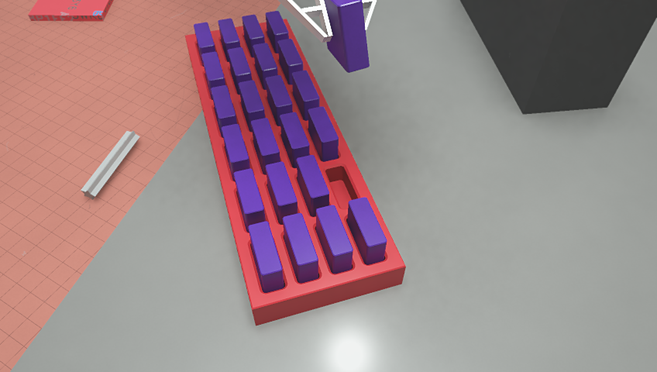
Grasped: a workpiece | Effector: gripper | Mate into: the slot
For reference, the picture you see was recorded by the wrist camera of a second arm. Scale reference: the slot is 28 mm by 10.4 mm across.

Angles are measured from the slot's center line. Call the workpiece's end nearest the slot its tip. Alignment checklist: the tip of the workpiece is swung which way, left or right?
right

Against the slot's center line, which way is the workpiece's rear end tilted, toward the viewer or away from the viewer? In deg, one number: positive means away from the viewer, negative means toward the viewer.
11

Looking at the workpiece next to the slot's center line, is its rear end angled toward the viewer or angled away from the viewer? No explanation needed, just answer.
Away

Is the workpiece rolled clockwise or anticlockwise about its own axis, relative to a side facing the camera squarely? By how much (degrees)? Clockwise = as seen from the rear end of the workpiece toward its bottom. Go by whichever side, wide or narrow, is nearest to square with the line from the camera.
15 degrees anticlockwise

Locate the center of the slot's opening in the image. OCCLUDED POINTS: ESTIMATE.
(342, 185)

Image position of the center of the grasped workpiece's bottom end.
(347, 57)

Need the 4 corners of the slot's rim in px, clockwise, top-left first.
(324, 168), (343, 163), (361, 203), (341, 208)

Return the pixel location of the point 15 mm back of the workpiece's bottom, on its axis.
(342, 20)

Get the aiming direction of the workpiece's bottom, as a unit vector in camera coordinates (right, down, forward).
[0.15, 0.78, 0.61]

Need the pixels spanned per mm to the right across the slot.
2.0

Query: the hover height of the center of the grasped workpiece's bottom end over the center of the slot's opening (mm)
77.9

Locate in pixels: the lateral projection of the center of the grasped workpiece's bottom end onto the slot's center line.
(348, 57)

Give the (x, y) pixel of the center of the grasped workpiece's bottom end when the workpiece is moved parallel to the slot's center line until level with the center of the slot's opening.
(341, 185)
